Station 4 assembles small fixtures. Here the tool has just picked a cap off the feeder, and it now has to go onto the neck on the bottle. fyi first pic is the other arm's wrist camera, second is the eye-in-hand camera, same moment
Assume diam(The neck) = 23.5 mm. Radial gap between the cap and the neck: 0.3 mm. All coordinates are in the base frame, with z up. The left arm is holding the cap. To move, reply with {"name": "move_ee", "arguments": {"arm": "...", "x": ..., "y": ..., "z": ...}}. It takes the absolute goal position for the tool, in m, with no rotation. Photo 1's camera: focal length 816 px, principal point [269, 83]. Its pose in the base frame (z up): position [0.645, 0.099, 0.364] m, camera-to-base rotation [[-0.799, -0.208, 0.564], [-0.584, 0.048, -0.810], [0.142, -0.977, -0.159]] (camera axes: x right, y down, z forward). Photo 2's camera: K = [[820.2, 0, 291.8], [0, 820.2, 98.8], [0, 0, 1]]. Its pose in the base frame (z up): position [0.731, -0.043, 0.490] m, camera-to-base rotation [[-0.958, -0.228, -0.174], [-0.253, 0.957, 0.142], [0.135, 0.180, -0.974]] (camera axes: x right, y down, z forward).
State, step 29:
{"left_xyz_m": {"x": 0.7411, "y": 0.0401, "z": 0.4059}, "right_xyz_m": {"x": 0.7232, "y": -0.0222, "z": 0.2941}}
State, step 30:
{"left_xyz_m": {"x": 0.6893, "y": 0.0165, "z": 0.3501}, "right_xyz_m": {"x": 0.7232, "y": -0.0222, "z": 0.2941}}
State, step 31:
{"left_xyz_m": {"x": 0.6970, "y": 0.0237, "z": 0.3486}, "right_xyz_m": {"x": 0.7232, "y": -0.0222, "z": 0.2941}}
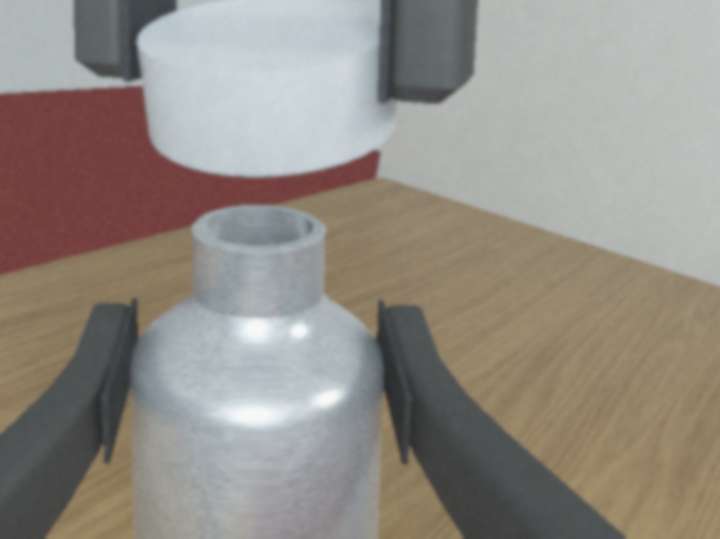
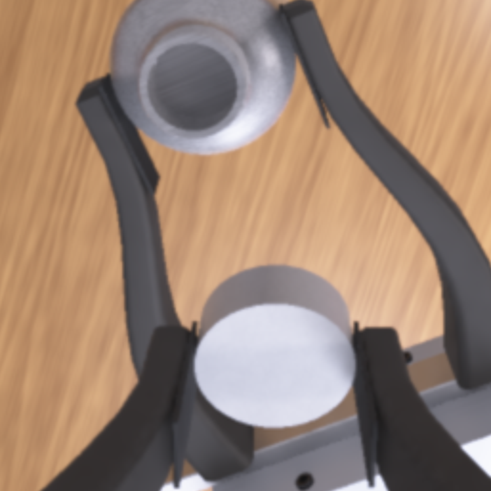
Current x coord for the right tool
0.7232
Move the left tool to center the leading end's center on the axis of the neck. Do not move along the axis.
{"name": "move_ee", "arguments": {"arm": "left", "x": 0.7245, "y": -0.0106, "z": 0.3486}}
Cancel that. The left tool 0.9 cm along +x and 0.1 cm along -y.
{"name": "move_ee", "arguments": {"arm": "left", "x": 0.7060, "y": 0.0227, "z": 0.3486}}
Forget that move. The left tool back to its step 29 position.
{"name": "move_ee", "arguments": {"arm": "left", "x": 0.7411, "y": 0.0401, "z": 0.4059}}
